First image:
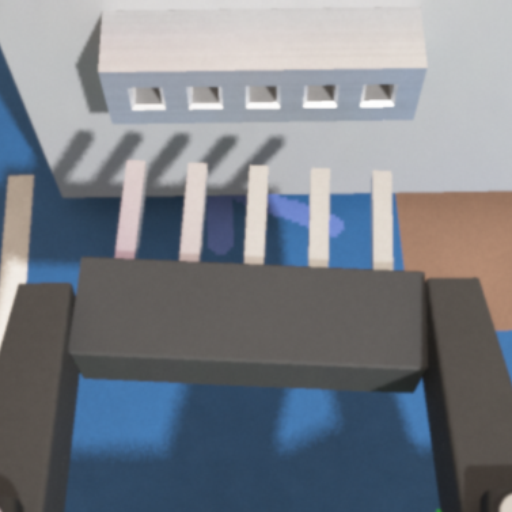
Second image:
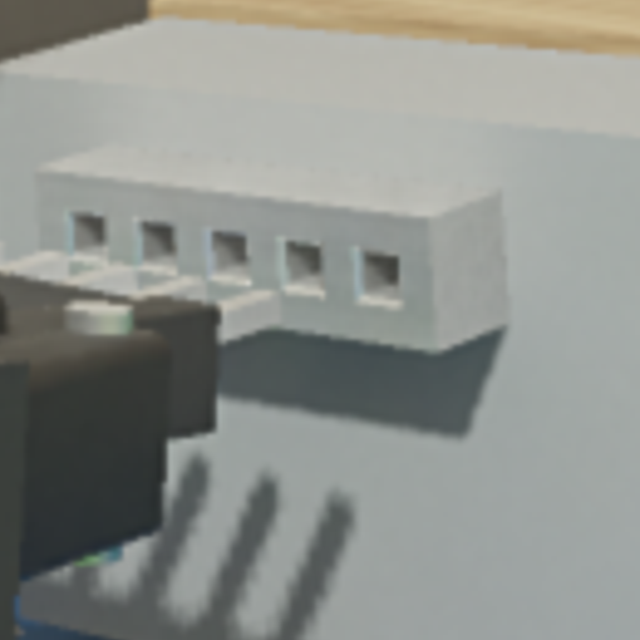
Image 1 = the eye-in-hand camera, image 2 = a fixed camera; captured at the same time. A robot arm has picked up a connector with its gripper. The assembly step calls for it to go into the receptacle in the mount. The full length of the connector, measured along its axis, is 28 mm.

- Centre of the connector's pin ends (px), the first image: [259, 170]
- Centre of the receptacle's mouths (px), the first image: [263, 97]
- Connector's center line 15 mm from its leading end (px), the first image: [253, 273]
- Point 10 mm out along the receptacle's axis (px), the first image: [264, 158]
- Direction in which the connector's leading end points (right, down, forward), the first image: [0.04, -0.92, 0.39]
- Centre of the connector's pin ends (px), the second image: [126, 278]
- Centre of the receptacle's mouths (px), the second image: [226, 256]
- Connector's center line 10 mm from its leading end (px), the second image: [42, 305]
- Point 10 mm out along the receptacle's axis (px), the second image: [152, 282]
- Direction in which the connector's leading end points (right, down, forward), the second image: [0.74, -0.14, 0.66]
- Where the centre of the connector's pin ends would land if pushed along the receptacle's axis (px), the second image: [219, 246]
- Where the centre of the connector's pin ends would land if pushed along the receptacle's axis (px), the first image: [257, 93]
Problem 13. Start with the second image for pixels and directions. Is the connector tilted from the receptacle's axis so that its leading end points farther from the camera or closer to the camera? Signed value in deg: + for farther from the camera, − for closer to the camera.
-3
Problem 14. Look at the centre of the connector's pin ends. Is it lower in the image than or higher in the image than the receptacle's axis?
Higher
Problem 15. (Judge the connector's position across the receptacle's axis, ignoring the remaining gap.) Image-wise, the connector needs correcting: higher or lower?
Lower
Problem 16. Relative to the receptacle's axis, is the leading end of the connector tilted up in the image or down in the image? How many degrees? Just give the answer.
1 deg down
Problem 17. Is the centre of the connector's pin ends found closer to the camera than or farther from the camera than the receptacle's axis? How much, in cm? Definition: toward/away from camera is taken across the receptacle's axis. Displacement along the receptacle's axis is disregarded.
0.0 cm
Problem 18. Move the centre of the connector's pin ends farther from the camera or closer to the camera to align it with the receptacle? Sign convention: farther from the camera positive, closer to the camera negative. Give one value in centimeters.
0.0
